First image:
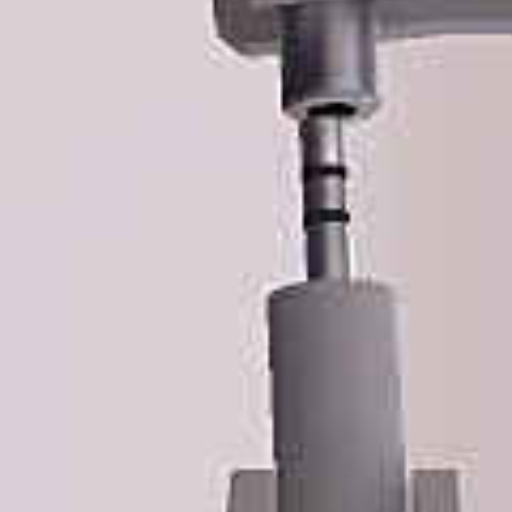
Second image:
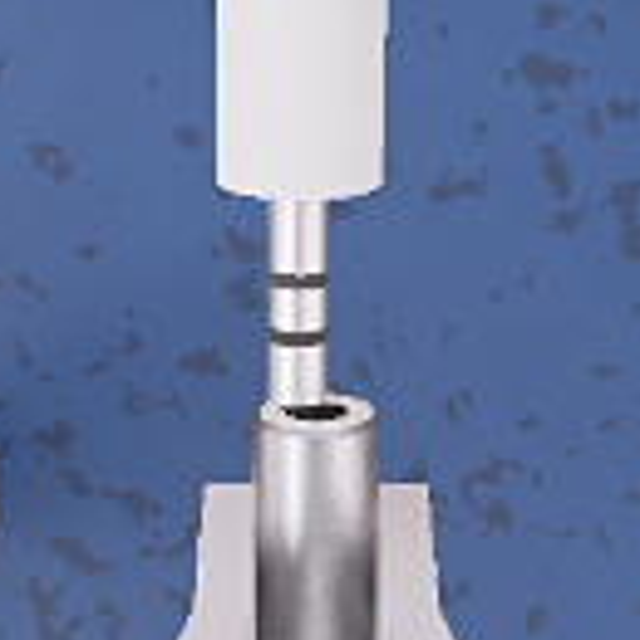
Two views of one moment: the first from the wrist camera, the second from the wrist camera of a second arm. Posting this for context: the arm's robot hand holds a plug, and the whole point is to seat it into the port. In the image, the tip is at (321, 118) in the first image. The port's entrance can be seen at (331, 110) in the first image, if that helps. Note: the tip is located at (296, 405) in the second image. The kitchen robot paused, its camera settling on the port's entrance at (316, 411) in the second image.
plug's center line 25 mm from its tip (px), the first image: (338, 440)
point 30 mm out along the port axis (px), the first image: (352, 502)
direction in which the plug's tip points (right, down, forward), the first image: [-0.05, -0.98, 0.20]
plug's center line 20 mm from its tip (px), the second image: (300, 79)
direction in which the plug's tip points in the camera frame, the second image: [-0.01, 0.94, 0.33]
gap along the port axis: 0.2 mm
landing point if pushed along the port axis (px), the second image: (296, 408)
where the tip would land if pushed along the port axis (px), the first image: (321, 116)

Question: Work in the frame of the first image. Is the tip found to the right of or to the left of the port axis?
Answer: left

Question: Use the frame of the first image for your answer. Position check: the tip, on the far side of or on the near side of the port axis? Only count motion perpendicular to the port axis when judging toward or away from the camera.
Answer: far side

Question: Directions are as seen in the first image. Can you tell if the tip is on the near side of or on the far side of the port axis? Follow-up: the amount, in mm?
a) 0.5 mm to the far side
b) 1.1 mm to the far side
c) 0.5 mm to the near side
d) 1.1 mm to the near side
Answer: b

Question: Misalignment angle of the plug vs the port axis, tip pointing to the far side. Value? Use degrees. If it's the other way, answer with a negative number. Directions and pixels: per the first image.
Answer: +1
